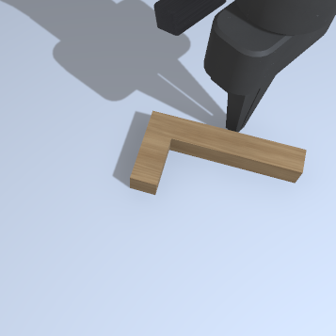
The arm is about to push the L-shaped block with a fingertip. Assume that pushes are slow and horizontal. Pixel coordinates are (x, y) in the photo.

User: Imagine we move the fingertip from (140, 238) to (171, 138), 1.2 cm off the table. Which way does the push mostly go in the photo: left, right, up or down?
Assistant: up

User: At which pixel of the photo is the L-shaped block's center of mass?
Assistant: (204, 150)

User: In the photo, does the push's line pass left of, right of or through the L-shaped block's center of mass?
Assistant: Left of it

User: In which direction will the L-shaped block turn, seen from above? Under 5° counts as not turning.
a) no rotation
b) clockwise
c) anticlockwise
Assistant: b
